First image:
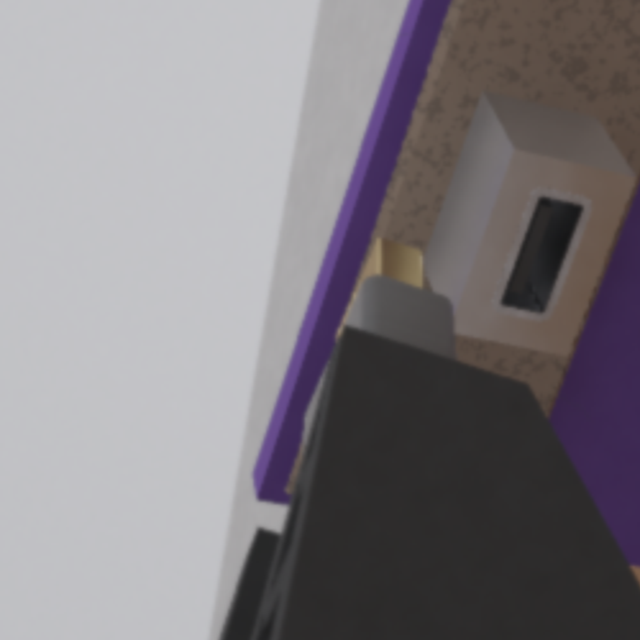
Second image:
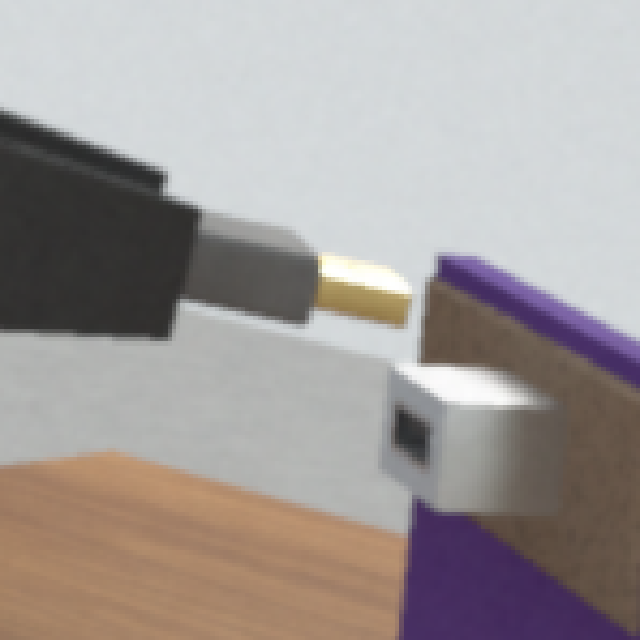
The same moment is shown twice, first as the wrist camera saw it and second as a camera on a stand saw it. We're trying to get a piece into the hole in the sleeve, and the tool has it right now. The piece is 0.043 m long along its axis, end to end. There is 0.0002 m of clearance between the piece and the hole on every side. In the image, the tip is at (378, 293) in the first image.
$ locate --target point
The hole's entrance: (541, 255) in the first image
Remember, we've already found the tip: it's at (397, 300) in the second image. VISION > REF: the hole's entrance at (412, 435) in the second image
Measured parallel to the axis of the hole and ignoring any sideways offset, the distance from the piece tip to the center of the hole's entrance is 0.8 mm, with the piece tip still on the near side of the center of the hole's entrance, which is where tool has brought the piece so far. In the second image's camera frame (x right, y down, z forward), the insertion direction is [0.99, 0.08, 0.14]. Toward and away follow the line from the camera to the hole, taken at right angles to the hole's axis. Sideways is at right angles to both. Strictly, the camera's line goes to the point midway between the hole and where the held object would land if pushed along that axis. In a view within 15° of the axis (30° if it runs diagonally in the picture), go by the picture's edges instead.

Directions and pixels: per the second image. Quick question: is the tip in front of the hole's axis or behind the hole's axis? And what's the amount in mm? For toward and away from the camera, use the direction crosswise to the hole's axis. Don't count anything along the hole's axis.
behind, 4.3 mm
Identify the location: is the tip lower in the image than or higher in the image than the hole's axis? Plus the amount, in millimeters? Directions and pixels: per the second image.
higher, 15.9 mm
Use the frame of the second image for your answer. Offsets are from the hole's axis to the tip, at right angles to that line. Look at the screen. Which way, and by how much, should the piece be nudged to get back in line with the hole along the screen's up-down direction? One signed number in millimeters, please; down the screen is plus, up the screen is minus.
+15.9 mm
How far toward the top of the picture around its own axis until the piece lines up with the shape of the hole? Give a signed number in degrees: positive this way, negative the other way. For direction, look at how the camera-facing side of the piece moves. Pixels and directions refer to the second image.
+3
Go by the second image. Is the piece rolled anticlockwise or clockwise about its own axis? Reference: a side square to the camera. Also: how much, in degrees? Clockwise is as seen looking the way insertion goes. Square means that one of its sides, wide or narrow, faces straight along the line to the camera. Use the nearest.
clockwise, 10°
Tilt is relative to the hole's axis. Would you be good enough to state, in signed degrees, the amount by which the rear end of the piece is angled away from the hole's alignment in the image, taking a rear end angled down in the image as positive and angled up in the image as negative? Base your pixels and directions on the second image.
-9°
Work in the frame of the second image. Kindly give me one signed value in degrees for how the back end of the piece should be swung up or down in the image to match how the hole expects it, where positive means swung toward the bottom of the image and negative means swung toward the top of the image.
+9°
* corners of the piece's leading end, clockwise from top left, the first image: (378, 235), (422, 250), (378, 351), (335, 337)
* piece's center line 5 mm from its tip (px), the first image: (378, 320)
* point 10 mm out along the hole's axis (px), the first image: (566, 305)
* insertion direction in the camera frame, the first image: [-0.15, -0.36, 0.92]
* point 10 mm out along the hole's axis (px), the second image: (330, 430)
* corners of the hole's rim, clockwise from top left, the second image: (396, 404), (431, 427), (427, 468), (392, 443)
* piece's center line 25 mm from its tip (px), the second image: (196, 255)
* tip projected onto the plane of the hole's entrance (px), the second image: (404, 300)
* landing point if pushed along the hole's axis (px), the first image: (377, 289)
